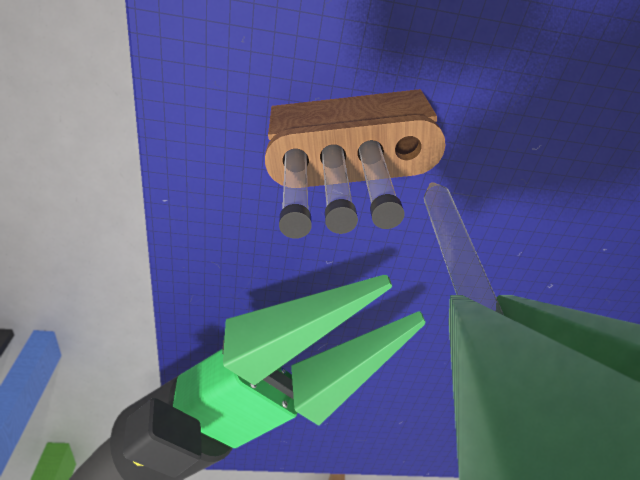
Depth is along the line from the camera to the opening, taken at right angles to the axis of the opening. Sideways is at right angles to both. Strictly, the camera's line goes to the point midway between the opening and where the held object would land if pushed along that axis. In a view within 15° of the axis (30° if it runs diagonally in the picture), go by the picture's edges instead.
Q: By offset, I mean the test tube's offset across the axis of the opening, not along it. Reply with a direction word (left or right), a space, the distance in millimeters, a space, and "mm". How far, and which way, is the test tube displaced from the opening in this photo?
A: right 3 mm
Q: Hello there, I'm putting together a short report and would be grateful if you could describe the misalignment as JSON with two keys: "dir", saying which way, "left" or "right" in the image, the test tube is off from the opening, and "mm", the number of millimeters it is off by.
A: {"dir": "right", "mm": 3}
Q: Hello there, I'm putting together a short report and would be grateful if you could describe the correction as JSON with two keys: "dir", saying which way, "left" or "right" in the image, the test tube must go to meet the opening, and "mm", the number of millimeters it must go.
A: {"dir": "left", "mm": 3}
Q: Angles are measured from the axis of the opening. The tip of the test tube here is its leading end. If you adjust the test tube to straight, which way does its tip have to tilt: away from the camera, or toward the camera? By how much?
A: Toward the camera, 2 degrees
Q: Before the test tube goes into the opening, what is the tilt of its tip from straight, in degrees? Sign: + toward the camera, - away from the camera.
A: -2°
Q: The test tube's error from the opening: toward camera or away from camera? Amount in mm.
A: Away from camera, 2 mm.
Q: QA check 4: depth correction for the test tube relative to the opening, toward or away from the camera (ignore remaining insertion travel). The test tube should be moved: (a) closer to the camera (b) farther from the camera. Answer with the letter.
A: a
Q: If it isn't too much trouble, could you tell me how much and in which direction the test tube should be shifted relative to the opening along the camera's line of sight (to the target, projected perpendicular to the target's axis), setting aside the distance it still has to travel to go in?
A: 2 mm toward the camera
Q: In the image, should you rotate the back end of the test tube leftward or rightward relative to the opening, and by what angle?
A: Rightward, 2°
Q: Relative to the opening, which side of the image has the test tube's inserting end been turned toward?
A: Right
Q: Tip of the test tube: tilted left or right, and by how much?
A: Right by 2°
